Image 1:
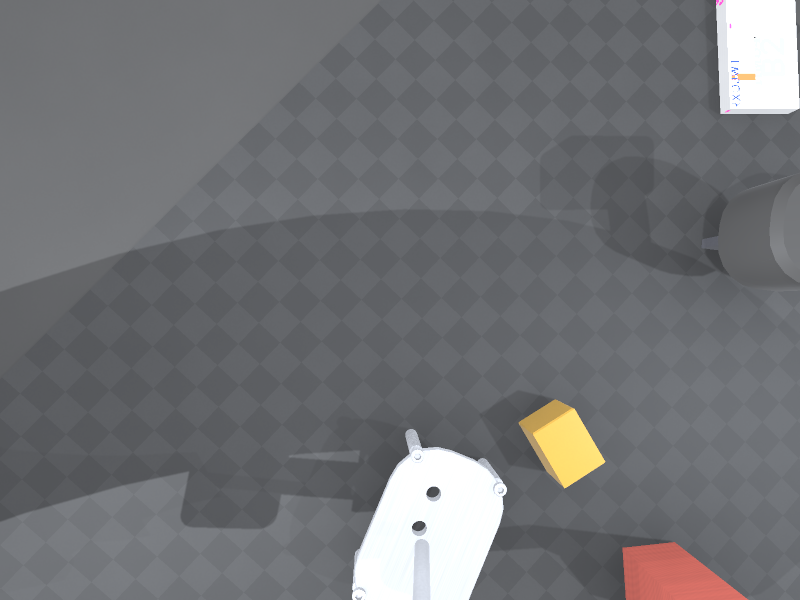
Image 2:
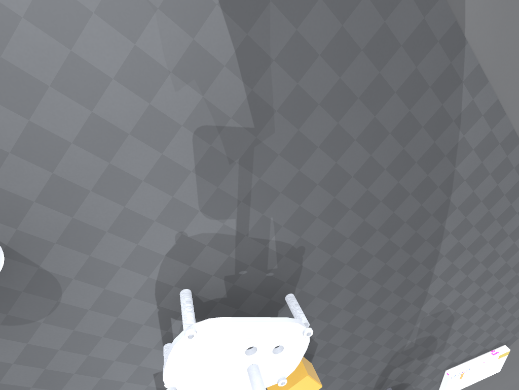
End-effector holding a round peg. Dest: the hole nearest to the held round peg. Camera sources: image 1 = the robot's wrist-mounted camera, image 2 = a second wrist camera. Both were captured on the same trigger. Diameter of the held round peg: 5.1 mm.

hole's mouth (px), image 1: (419, 528)
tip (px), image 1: (422, 545)
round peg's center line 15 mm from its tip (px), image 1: (421, 578)
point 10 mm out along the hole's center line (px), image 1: (422, 546)
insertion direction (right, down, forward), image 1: [-0.06, 0.01, 1.00]
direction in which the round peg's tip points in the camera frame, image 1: [0.07, -0.01, 1.00]
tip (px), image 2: (252, 368)
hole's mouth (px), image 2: (251, 351)
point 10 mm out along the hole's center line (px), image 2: (257, 372)
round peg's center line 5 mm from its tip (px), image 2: (255, 378)
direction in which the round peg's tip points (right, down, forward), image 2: [-0.28, -0.31, 0.91]
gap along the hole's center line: 0.0075 m
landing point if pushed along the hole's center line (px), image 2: (247, 352)
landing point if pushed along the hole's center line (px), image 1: (419, 532)

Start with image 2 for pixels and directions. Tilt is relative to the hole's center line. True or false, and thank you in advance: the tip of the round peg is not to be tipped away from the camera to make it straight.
True

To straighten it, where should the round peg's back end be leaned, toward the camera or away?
It should be leaned away from the camera.
